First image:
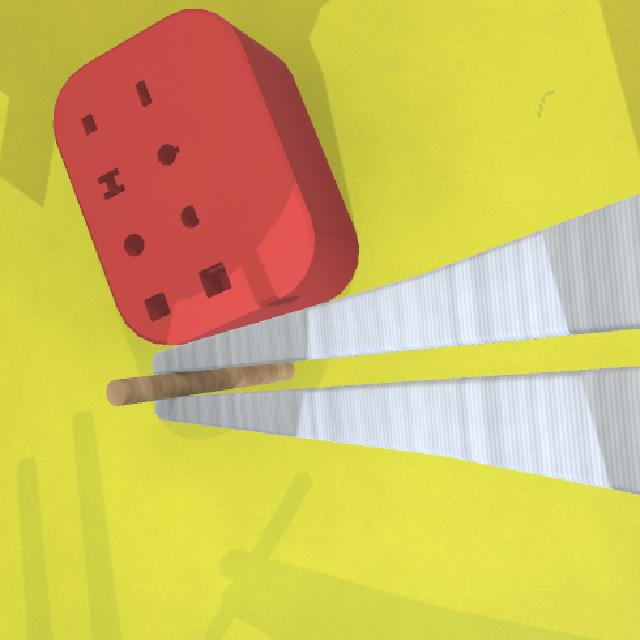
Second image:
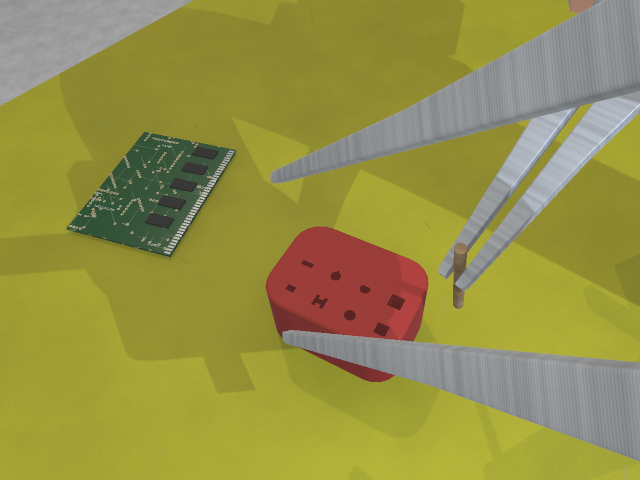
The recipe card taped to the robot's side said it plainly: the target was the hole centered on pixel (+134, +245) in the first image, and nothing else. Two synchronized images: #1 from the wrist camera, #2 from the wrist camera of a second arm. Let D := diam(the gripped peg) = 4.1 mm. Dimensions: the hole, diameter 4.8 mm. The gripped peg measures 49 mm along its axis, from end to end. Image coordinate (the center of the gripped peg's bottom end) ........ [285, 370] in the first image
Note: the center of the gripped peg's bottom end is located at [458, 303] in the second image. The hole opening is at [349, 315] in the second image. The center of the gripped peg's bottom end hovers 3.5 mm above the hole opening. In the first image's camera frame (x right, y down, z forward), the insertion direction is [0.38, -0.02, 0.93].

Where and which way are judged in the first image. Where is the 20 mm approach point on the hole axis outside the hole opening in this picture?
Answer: [84, 237]
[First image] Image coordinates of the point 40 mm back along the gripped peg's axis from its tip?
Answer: [152, 388]
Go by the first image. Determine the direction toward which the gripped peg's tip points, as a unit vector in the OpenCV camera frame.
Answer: [0.57, -0.05, 0.82]
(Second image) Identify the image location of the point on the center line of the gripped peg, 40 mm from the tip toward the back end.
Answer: [460, 260]
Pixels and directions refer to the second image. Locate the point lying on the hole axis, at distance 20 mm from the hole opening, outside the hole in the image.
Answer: [348, 288]
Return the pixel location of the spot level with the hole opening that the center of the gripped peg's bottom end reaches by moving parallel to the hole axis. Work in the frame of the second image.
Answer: [456, 308]
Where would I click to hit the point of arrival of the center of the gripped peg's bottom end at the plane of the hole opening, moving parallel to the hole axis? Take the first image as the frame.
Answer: [291, 369]
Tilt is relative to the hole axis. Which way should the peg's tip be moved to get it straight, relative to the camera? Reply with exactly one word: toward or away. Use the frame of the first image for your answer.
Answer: away
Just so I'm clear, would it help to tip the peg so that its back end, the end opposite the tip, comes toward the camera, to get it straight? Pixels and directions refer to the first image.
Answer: Yes
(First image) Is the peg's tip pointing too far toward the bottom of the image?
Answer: No
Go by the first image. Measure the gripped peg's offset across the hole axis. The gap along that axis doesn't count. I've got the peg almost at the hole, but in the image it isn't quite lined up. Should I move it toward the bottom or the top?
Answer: top
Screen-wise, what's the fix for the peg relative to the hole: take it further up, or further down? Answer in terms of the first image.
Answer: Take it further up on the screen.
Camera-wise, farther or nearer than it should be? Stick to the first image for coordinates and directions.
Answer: Nearer
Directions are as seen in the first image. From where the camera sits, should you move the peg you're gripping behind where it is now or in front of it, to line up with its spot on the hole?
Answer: Behind
